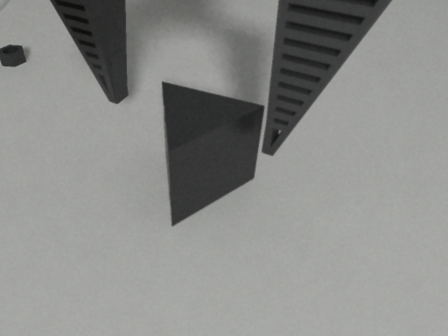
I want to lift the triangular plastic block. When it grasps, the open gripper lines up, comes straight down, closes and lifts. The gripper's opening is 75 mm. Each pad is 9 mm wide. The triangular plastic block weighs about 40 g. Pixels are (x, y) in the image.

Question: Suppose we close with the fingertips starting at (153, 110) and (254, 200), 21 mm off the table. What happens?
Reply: It's held firmly, and lifts cleanly.
